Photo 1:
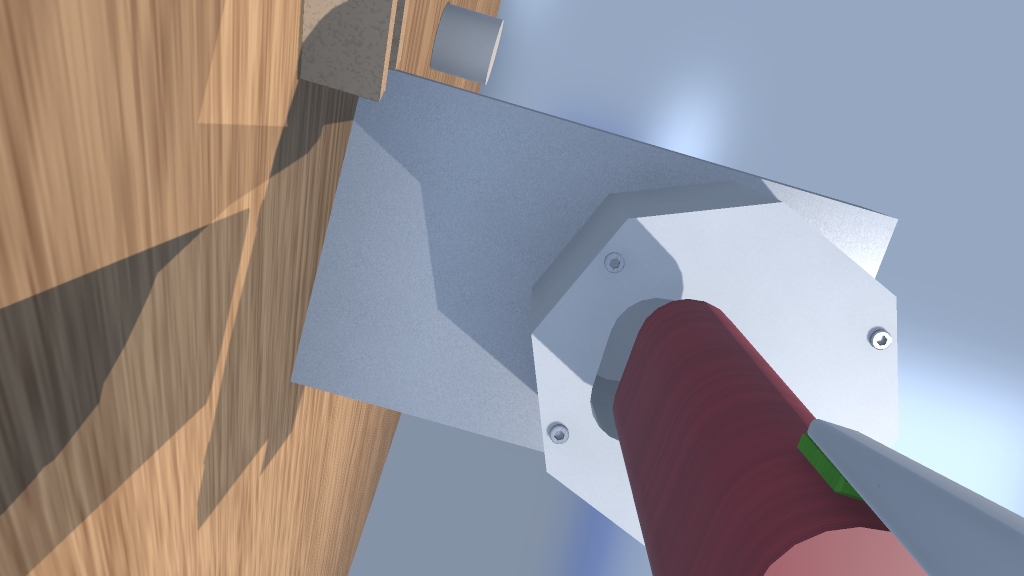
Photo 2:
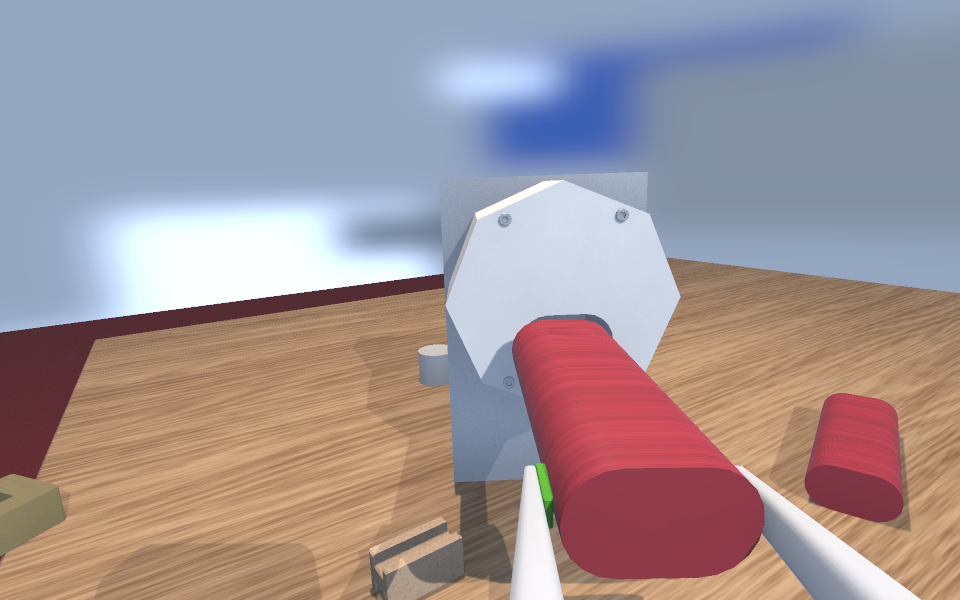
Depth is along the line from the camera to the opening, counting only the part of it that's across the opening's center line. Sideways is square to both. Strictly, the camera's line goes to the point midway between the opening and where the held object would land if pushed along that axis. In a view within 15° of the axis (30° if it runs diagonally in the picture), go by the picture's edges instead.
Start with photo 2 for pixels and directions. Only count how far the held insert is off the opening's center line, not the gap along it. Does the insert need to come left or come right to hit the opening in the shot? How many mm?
Right, 3 mm
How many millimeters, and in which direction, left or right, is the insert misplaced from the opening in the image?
3 mm, left
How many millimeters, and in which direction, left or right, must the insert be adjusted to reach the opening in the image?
3 mm, right
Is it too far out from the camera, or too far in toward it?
Too far in toward the camera, 5 mm.
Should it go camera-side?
No.
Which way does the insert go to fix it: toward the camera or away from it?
Away from the camera, 5 mm.
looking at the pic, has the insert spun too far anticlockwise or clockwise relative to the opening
clockwise
